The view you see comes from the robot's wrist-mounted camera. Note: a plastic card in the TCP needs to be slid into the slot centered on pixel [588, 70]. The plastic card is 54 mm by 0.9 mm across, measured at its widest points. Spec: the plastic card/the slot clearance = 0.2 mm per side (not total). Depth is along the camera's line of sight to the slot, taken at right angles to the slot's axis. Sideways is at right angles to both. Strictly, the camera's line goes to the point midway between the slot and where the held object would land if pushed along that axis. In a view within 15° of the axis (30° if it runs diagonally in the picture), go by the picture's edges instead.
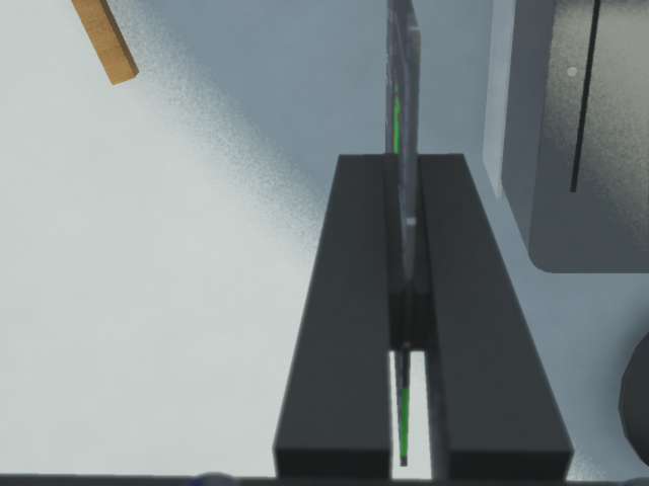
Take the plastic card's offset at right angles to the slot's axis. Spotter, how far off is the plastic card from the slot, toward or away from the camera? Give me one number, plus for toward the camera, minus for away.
+20.7 mm
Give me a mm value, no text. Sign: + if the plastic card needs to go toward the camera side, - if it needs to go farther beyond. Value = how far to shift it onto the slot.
-20.7
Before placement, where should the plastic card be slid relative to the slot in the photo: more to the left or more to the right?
It should be slid more to the right.
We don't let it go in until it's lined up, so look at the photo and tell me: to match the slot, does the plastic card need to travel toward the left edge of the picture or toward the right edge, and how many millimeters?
Toward the right edge, 35.2 mm
